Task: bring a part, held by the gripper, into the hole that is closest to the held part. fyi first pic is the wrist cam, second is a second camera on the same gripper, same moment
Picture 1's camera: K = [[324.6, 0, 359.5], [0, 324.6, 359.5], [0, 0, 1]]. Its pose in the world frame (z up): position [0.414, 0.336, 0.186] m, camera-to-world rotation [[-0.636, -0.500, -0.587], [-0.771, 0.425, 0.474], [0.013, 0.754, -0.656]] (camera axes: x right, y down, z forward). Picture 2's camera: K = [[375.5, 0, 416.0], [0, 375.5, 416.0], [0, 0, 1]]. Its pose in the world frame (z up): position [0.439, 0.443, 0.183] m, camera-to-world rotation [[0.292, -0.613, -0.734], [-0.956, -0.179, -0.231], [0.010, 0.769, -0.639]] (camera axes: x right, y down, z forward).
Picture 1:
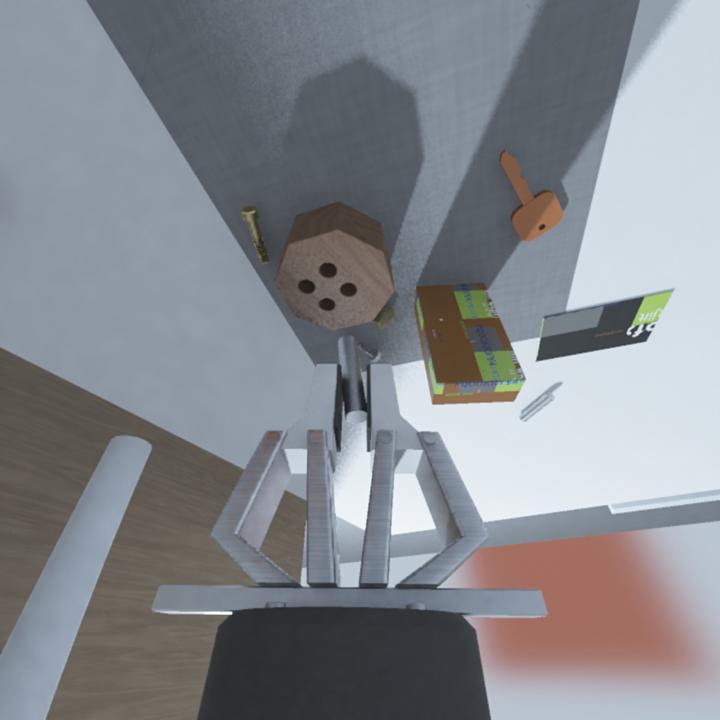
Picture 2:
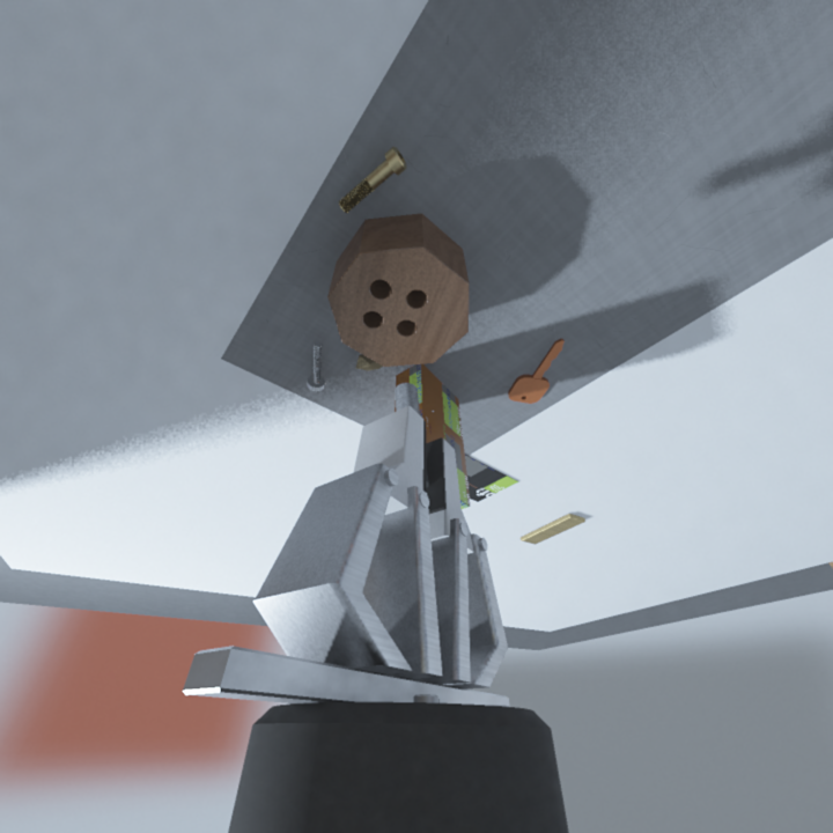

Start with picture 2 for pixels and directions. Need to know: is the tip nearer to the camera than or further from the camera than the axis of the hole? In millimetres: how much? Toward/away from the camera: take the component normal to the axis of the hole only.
Further, 0.1 mm
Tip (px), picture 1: (347, 342)
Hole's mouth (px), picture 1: (348, 289)
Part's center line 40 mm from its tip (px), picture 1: (355, 409)
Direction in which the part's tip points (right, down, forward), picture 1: [-0.11, -0.73, 0.68]
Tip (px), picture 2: (405, 390)
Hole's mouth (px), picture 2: (406, 328)
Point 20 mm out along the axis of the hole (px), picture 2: (406, 355)
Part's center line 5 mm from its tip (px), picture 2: (406, 399)
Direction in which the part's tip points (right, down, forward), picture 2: [-0.09, -0.80, 0.59]
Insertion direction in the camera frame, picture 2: [-0.01, -0.77, 0.64]
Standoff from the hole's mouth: 42.0 mm
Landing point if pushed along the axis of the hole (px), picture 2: (406, 328)
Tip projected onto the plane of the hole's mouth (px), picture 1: (348, 290)
